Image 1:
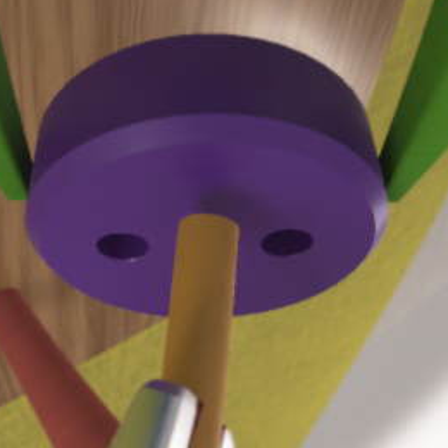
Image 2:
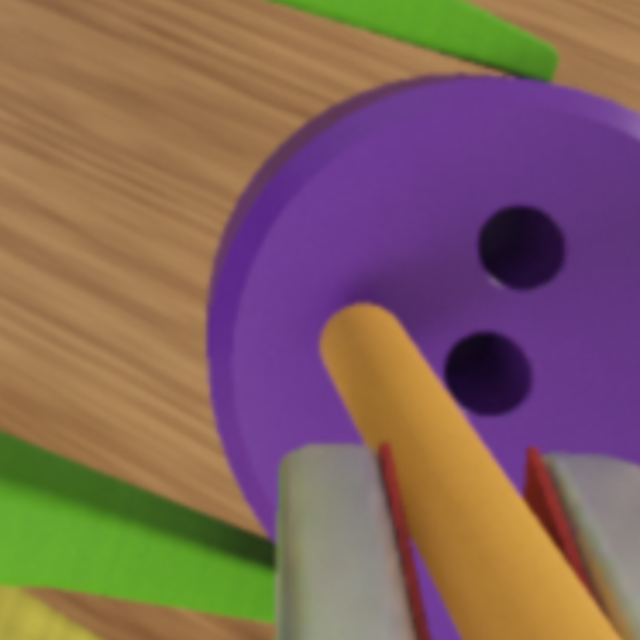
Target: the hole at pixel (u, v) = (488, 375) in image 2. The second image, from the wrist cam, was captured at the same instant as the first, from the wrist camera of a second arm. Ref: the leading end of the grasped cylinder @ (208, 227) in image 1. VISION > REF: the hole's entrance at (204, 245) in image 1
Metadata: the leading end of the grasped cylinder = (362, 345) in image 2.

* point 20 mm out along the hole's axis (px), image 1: (208, 383)
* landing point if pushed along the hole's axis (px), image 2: (355, 332)
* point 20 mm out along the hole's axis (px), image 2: (557, 456)
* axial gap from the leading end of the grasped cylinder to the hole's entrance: 4 mm
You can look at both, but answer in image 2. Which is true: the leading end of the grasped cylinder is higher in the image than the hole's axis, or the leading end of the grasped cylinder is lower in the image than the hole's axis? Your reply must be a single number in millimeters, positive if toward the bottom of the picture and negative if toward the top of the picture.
-3
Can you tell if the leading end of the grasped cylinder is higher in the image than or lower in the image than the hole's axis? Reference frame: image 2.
higher
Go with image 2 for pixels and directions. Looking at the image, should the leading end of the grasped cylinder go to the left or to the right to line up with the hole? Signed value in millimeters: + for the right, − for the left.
11
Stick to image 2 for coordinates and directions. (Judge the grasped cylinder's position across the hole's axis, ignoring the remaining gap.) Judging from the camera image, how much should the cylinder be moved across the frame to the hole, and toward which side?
11 mm toward the right
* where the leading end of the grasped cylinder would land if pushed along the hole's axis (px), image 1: (207, 197)
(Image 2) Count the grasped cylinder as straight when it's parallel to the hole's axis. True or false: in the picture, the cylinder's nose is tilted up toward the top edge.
True
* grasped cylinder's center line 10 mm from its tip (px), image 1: (201, 307)
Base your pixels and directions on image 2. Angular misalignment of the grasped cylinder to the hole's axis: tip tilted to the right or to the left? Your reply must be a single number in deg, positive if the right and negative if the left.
-6
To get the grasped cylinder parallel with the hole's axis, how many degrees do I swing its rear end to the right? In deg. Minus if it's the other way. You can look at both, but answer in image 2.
-6
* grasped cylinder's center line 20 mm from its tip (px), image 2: (432, 463)
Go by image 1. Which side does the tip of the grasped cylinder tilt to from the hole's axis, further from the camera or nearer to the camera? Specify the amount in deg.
8° nearer
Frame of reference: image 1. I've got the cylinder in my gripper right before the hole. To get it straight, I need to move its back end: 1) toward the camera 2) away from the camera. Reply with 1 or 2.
1
